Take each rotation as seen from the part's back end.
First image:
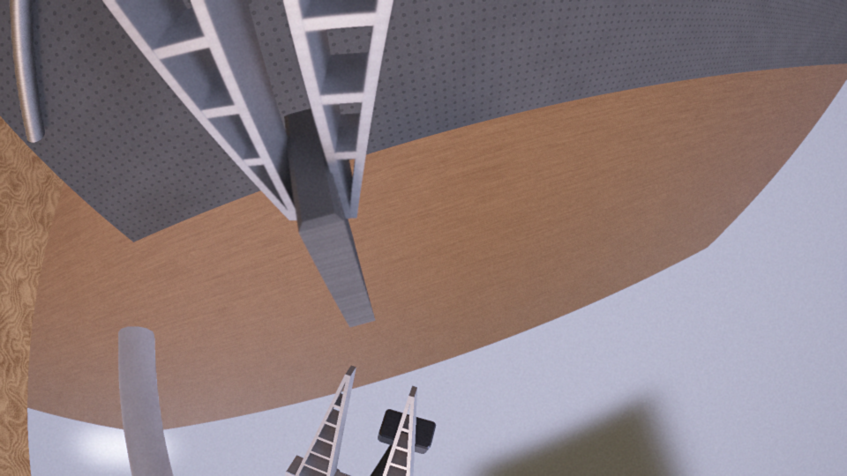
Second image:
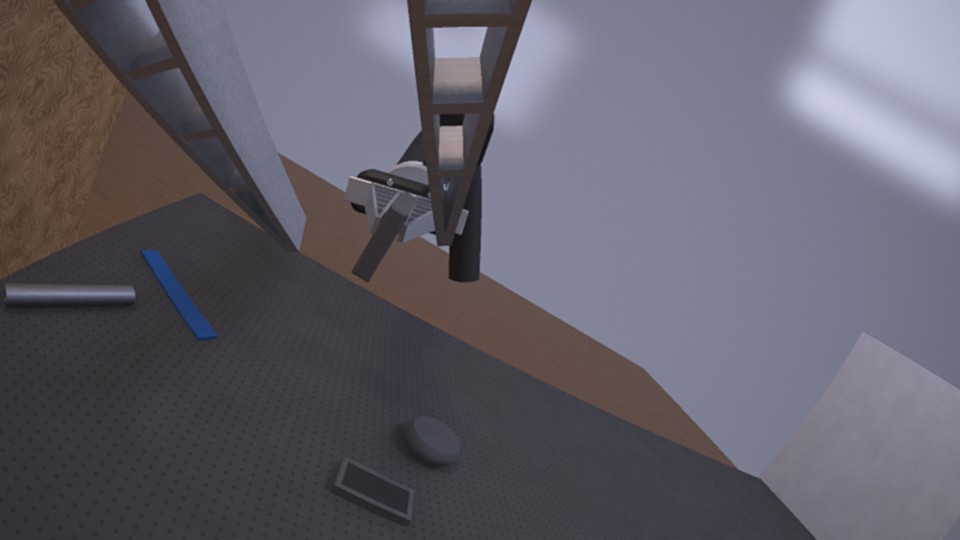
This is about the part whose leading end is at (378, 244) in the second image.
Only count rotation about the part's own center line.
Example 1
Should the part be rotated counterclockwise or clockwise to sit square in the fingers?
clockwise
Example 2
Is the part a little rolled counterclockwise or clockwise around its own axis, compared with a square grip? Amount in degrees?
15° counterclockwise
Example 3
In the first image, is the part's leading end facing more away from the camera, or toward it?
away
